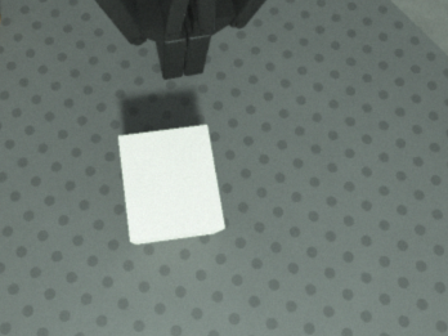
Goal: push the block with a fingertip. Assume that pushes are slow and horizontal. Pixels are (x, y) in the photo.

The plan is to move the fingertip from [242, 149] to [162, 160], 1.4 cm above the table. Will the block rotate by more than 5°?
Yes.
